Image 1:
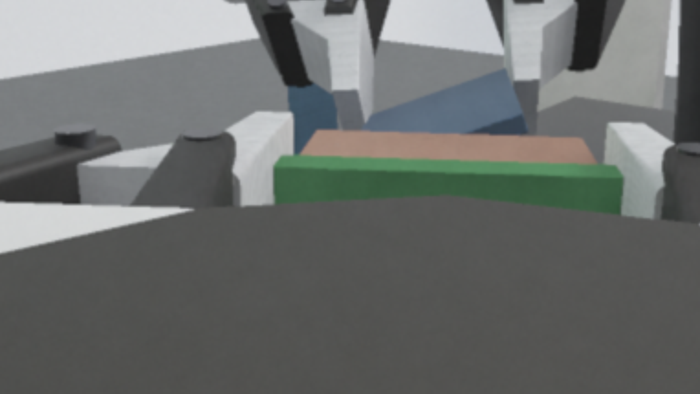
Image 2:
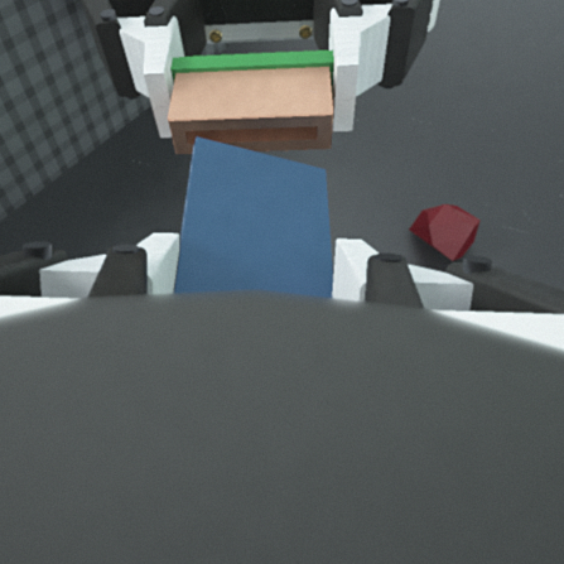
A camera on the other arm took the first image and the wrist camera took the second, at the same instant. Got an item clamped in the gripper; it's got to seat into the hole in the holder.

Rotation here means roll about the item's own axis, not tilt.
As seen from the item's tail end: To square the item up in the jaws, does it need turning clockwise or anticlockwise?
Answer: anticlockwise
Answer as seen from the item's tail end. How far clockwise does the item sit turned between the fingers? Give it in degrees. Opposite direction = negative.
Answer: +16.2
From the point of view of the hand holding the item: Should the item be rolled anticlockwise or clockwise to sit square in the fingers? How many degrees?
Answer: anticlockwise, 16.2°
